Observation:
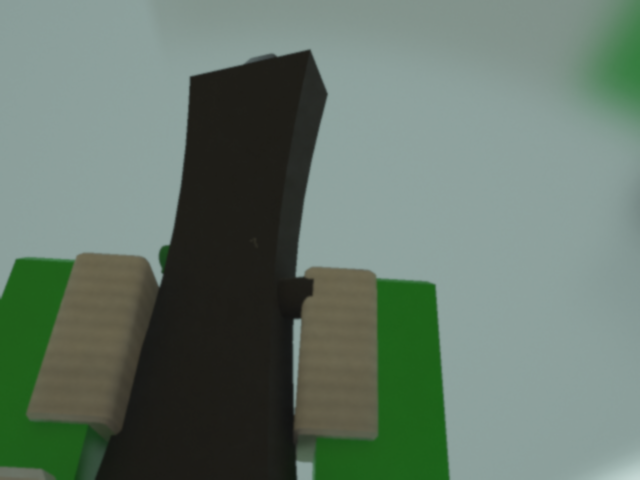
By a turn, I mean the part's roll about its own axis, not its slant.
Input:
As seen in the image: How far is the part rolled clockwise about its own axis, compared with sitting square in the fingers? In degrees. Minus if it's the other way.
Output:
-20
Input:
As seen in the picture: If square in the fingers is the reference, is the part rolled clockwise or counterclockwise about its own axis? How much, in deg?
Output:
20° counterclockwise
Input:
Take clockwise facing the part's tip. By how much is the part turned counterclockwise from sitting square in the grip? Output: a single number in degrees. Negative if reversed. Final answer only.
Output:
-20
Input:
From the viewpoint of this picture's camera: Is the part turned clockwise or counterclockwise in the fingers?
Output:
Counterclockwise
